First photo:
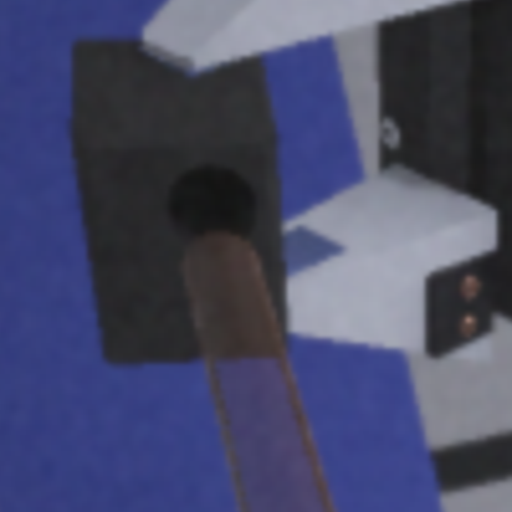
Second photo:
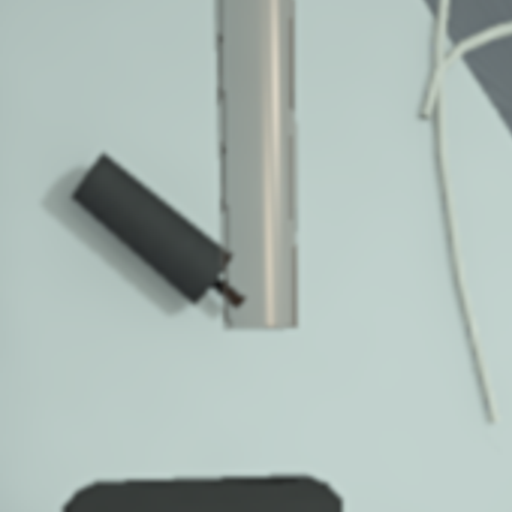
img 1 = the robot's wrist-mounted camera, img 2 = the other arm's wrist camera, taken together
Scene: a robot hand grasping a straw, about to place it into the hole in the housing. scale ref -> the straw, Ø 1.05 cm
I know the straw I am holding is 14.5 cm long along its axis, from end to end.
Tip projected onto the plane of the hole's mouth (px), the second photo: (265, 481)
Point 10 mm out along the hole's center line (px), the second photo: (250, 410)
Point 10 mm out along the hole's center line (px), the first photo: (216, 241)
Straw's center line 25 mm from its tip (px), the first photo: (246, 361)
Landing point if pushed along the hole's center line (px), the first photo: (212, 197)
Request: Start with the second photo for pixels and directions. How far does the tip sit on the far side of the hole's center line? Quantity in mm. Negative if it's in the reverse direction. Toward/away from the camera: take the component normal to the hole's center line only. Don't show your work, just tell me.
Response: 0
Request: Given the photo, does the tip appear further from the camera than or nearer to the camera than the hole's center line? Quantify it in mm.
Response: 0 mm
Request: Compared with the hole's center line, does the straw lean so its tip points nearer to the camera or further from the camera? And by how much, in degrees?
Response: 4° further
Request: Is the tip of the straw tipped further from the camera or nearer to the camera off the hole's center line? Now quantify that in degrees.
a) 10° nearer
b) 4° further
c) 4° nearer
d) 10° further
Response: b
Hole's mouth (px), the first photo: (212, 209)
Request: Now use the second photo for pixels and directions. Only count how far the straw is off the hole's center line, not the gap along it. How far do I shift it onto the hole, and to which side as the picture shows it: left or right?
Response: 2 mm to the left
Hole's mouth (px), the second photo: (252, 481)
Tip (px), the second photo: (261, 328)
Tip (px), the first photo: (220, 268)
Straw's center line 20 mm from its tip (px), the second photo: (258, 177)
